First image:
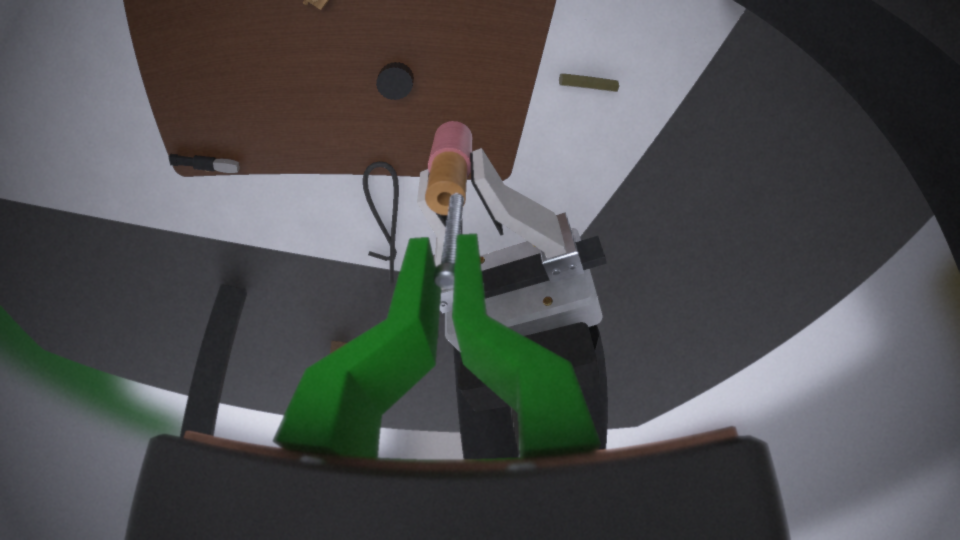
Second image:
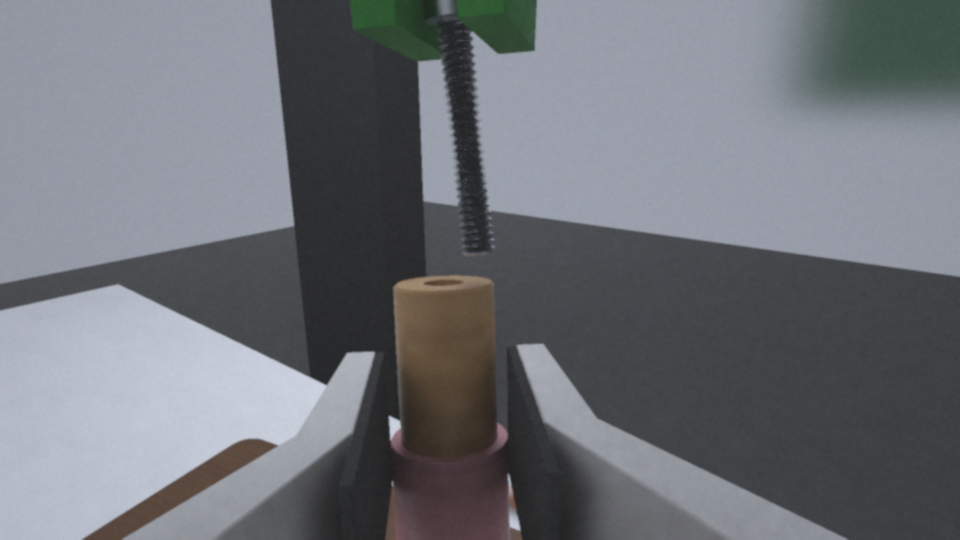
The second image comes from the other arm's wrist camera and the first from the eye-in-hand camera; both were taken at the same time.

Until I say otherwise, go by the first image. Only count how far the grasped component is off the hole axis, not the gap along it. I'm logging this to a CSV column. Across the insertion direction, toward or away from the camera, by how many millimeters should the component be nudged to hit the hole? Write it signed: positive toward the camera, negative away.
-3.6

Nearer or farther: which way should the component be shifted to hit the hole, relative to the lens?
Farther

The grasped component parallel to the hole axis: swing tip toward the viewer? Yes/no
No

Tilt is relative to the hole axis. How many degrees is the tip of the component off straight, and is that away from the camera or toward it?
7°, toward the camera

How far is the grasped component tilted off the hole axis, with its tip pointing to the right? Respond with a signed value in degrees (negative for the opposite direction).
1
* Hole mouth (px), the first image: (445, 199)
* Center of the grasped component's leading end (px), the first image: (457, 198)
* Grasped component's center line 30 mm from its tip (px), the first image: (448, 264)
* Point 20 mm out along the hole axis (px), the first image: (440, 233)
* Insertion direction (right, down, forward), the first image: [0.00, -0.69, 0.72]
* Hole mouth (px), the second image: (443, 282)
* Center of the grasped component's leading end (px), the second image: (478, 253)
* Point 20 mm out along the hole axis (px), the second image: (438, 144)
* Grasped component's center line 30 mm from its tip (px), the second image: (455, 40)
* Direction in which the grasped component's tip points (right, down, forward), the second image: [0.11, 0.97, 0.23]
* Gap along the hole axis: 4.1 mm
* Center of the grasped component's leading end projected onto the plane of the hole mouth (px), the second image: (479, 280)
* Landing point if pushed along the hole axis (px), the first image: (457, 191)
